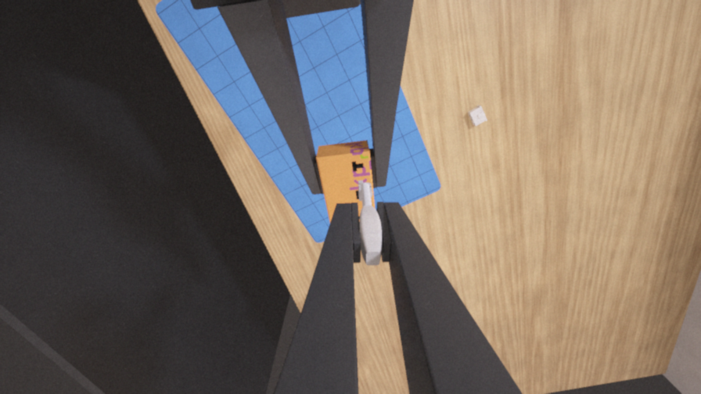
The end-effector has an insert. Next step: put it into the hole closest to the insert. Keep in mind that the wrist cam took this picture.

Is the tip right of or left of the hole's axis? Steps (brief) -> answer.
Tip at (364, 183), hole at (357, 166)
Gap along the axis ≈ 28.2 mm
Pushed straight in, it lands at (361, 155)
Its miss has a component of 4.3 px right
Scale that way ≈ 1.97 px/mm
Offset = 4.3 / 1.97 = 2.2 mm
Final answer: right
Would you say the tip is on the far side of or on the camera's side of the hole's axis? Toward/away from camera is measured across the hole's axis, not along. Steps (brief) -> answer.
Tip at (364, 183), hole at (357, 166)
Gap along the axis ≈ 28.2 mm
Pushed straight in, it lands at (361, 155)
Its miss has a component of 10.1 px towards the camera
Scale that way ≈ 1.79 px/mm
Offset = 10.1 / 1.79 = 5.6 mm
Final answer: camera's side
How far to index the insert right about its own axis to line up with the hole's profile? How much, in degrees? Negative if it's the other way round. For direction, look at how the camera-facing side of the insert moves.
-6
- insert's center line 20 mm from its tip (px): (367, 212)
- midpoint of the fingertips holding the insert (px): (367, 211)
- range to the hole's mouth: 14.3 cm
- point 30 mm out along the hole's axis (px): (360, 198)
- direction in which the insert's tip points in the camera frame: [-0.02, -0.54, 0.84]
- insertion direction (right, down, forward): [-0.02, -0.54, 0.84]
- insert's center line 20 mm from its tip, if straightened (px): (367, 212)
